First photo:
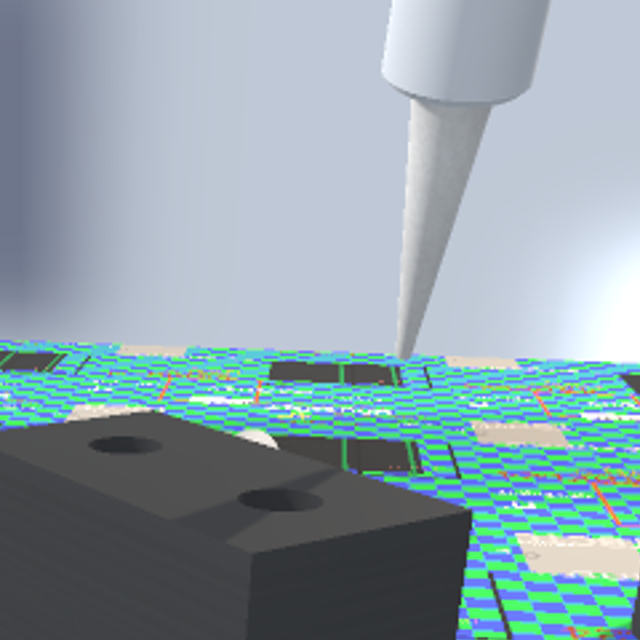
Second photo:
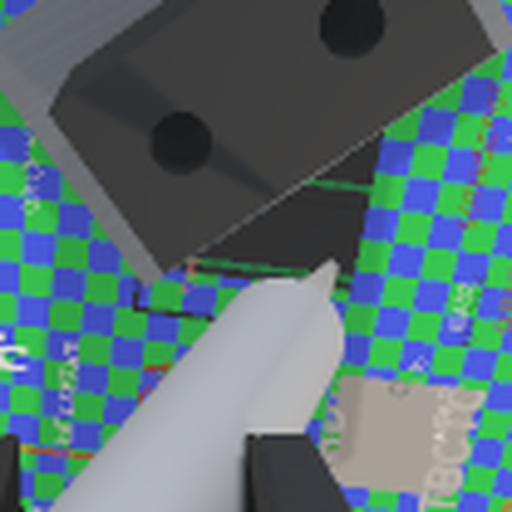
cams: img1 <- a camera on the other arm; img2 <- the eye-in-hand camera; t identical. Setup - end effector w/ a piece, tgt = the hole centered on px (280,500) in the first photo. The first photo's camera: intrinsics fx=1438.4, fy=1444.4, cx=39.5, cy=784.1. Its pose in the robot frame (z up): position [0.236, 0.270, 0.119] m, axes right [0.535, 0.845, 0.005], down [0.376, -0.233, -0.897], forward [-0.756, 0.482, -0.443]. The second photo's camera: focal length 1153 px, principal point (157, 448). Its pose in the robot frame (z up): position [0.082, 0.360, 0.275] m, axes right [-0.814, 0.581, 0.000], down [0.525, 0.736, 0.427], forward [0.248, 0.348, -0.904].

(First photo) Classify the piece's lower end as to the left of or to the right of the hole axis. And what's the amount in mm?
right, 14 mm
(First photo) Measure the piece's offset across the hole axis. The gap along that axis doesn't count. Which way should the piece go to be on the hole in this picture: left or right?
left
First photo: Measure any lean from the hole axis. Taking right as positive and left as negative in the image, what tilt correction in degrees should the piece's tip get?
3°
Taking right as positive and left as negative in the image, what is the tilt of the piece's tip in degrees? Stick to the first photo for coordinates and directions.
-3°
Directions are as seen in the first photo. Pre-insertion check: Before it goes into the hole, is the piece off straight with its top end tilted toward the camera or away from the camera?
Its top end is tilted 18° toward the camera.
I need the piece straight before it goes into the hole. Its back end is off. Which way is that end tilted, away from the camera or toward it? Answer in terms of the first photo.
Toward the camera.
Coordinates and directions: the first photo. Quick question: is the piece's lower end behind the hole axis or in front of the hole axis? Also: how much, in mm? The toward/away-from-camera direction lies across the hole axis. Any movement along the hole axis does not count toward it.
behind, 28 mm
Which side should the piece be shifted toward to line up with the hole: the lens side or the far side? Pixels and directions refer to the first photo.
the lens side
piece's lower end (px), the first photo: (403, 356)
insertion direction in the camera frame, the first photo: [-0.01, 0.90, 0.44]
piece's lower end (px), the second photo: (332, 266)
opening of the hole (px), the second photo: (180, 143)
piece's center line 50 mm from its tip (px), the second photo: (260, 369)
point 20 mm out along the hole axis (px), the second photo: (183, 167)
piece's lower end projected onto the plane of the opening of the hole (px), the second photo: (321, 245)
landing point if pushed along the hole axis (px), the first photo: (392, 454)
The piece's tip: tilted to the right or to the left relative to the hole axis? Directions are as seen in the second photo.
right
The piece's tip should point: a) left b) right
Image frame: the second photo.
a
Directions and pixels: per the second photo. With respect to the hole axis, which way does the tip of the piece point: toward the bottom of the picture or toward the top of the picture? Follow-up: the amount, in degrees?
up, 1°
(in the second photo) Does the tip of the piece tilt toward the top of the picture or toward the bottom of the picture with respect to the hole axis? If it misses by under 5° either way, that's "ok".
ok
